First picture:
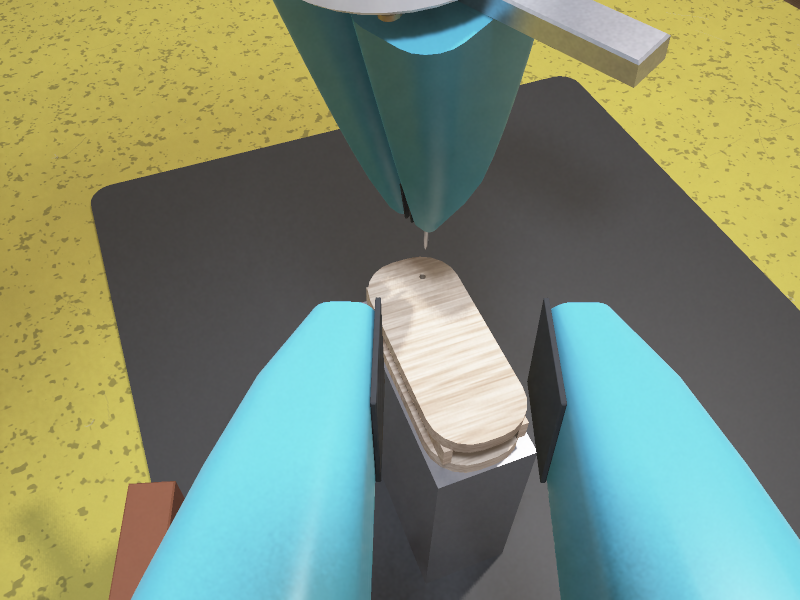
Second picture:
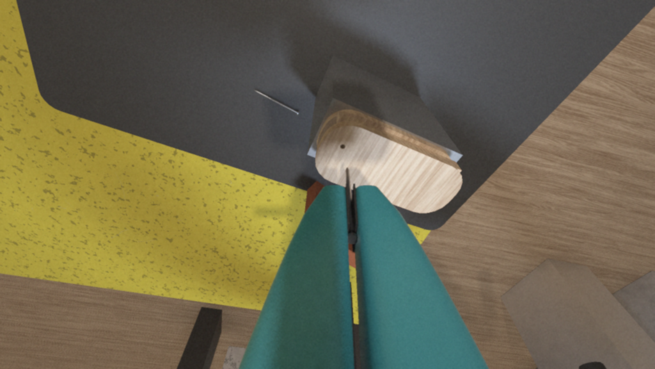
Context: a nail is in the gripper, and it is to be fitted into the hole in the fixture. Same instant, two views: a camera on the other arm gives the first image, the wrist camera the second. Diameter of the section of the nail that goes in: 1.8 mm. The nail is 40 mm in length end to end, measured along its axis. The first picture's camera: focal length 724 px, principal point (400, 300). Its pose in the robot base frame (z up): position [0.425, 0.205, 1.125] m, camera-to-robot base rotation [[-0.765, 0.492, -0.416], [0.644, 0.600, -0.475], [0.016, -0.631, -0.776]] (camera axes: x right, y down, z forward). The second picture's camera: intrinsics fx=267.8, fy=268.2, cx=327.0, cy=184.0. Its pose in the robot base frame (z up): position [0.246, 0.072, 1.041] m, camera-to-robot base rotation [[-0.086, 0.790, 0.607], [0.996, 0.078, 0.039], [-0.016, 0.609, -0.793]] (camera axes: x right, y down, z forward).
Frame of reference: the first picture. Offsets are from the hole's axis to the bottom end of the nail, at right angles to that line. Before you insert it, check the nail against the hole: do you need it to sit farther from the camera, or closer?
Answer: Farther
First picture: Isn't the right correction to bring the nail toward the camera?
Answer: No
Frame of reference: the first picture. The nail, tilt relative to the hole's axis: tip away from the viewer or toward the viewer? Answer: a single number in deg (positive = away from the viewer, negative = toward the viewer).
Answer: 0
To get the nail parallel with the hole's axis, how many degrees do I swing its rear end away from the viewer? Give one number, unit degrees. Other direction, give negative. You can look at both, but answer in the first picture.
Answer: 0
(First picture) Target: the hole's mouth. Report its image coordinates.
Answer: (422, 276)
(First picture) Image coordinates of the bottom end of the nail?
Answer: (425, 249)
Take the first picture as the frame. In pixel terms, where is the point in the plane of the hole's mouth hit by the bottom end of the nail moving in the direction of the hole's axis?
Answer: (423, 280)
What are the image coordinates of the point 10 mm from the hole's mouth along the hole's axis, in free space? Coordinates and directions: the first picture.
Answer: (423, 257)
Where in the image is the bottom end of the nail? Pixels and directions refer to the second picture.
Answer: (347, 167)
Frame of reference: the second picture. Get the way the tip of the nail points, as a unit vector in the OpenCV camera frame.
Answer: [0.02, -0.60, 0.80]
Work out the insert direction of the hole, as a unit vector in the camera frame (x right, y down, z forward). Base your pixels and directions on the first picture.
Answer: [-0.02, 0.63, 0.78]
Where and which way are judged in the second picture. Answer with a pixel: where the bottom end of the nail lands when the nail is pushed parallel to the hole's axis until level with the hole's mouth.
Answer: (345, 148)
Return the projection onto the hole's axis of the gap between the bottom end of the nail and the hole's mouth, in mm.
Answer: 15.9 mm
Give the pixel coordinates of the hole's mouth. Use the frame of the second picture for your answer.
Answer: (342, 146)
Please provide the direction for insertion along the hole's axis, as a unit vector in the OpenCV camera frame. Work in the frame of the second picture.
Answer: [0.02, -0.61, 0.79]
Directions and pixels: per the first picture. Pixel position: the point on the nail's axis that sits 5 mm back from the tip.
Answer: (426, 238)
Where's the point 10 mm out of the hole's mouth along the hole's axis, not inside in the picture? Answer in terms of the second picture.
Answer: (343, 158)
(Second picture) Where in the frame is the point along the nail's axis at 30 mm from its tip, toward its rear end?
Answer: (350, 217)
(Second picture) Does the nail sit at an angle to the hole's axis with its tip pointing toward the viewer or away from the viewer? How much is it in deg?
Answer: 0 degrees
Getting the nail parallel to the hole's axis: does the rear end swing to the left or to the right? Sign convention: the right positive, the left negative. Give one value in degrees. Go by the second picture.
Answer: 0
